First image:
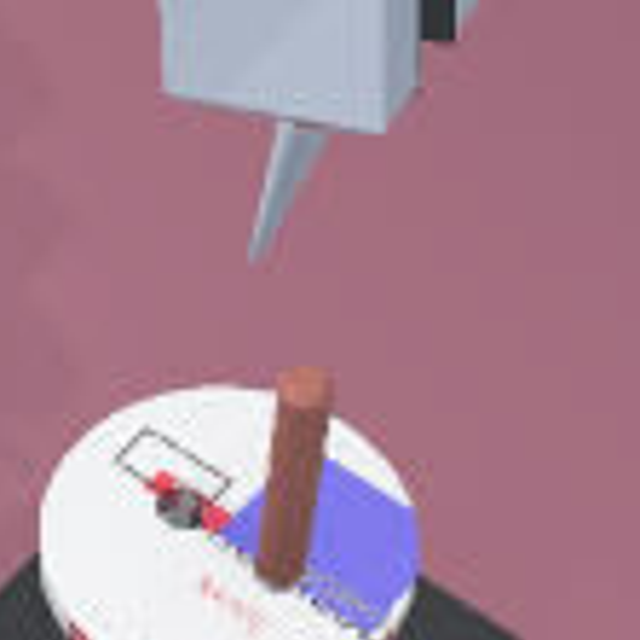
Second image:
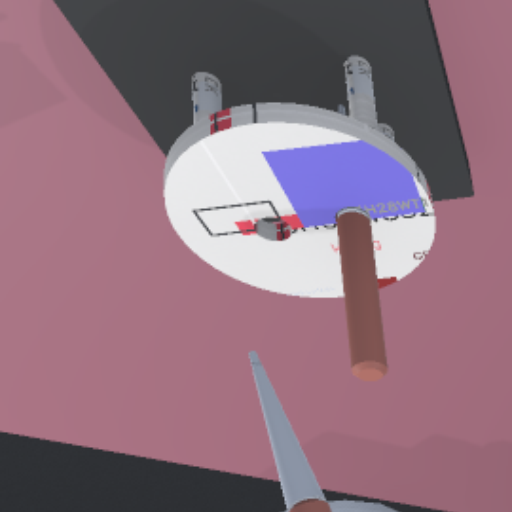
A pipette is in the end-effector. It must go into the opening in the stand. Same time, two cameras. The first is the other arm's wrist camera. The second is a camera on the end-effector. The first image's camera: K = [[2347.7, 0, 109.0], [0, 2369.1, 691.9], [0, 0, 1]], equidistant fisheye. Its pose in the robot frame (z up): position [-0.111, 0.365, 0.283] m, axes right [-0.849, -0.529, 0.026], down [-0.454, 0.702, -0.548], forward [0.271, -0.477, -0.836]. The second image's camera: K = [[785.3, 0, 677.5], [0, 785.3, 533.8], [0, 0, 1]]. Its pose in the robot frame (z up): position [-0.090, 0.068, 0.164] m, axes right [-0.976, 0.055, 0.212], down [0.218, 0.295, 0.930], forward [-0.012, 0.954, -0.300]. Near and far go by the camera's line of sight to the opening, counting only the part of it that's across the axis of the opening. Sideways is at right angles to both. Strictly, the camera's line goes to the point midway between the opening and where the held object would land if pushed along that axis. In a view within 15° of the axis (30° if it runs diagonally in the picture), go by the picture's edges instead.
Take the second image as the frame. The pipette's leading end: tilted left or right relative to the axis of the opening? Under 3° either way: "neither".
left
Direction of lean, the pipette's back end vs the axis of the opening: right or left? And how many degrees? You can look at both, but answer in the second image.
13° right
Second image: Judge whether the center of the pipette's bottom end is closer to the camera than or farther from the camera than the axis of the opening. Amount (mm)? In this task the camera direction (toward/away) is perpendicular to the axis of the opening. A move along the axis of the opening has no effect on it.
10.9 mm closer
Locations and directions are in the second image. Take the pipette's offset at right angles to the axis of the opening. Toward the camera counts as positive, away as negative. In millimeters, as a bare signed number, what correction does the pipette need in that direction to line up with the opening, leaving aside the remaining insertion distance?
-10.9
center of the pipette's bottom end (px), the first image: (253, 259)
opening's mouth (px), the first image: (182, 507)
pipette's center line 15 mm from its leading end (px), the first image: (280, 189)
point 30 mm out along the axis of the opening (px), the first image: (195, 353)
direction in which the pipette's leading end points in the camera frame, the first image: [-0.15, 0.38, 0.91]
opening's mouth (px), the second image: (273, 229)
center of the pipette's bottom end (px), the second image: (252, 353)
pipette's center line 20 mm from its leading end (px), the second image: (288, 452)
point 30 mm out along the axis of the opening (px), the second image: (282, 357)
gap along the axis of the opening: 36.4 mm
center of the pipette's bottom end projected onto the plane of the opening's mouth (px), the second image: (242, 186)
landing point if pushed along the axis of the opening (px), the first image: (233, 450)
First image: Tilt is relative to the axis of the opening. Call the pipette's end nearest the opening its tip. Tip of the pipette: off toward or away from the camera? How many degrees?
Away, 10°
